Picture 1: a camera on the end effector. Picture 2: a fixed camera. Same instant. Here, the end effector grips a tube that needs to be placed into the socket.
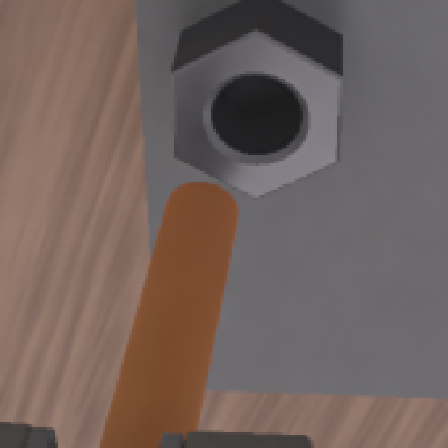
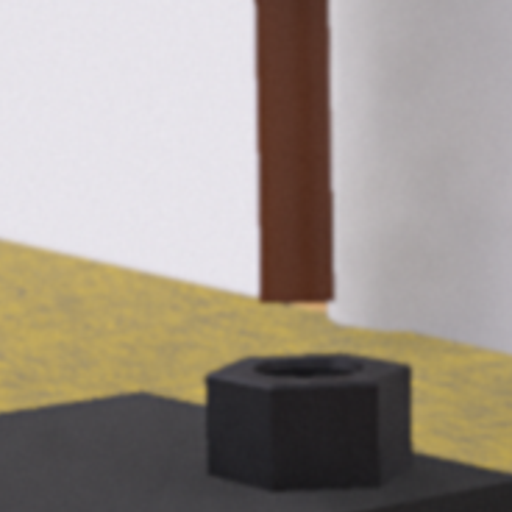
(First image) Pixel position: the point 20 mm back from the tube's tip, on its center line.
(174, 330)

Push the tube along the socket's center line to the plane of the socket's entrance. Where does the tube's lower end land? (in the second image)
(298, 352)

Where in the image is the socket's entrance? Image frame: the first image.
(256, 119)

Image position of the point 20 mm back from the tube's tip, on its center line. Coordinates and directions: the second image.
(294, 125)

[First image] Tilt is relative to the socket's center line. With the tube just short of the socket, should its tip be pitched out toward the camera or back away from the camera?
Back away from the camera

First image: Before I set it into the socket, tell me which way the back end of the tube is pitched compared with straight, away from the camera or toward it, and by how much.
Away from the camera by 4°

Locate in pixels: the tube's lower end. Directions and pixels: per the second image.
(297, 301)

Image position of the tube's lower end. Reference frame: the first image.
(202, 210)

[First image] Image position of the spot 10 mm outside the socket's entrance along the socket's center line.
(251, 165)

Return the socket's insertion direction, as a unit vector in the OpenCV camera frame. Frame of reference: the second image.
[0.04, 0.99, 0.13]

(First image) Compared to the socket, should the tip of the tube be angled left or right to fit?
Left.

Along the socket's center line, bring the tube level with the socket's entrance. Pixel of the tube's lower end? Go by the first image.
(206, 183)

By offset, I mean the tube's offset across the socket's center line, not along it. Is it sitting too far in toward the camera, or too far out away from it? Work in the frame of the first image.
Too far out away from it

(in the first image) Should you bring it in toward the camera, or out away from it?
In toward the camera

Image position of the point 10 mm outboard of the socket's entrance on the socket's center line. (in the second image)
(306, 277)

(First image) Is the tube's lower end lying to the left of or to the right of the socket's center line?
Left

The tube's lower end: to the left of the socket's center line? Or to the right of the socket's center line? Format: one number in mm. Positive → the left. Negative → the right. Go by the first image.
+5

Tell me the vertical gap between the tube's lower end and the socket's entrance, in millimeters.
6 mm

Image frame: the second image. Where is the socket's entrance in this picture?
(308, 368)
